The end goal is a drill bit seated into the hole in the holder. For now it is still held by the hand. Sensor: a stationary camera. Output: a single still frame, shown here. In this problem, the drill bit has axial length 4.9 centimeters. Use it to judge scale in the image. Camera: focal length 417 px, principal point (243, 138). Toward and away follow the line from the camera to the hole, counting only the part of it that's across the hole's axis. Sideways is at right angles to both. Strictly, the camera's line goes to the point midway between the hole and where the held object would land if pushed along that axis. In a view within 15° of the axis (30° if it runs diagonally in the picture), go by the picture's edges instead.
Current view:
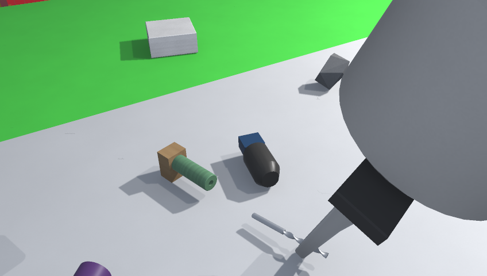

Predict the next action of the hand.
Tilt the drill bit's rear end 3° toward the bottom of the picture, pivoting on its leading end. Shift the drill bit 0.003 m toward the top of the picture and 0.005 m to the near side. Then guide it straight in.

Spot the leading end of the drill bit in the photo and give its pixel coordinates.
(253, 214)

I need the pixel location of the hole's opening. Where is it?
(211, 182)

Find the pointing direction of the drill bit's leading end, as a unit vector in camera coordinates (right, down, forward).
[-0.77, -0.33, 0.55]

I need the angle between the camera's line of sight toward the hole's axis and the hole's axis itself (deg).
56

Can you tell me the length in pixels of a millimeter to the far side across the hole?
0.9

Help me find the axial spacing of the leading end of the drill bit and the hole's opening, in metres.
0.034

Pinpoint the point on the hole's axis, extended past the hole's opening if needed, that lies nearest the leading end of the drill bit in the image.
(252, 208)

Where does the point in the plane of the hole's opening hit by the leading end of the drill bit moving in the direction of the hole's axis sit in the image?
(212, 189)
